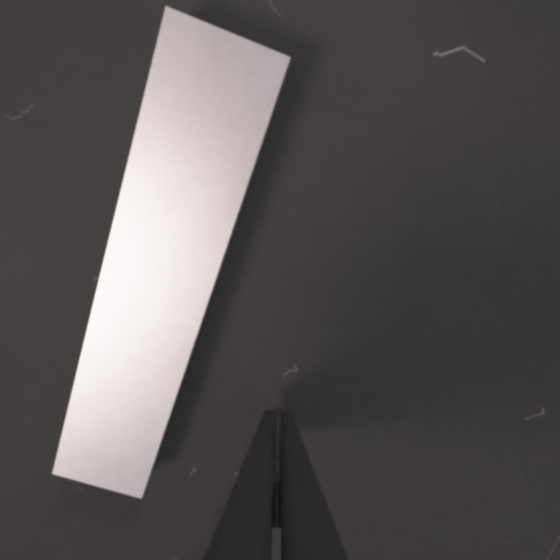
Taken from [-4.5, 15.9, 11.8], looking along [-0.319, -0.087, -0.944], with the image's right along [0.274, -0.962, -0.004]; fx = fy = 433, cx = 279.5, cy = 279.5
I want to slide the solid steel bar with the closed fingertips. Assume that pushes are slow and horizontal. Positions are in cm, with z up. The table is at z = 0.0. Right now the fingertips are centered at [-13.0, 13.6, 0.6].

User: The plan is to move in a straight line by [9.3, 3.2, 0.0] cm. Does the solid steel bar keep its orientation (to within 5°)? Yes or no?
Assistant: No

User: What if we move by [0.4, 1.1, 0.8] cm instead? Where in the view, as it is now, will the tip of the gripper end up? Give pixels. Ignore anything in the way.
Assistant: [245, 427]

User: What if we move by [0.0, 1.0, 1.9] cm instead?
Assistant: [239, 464]
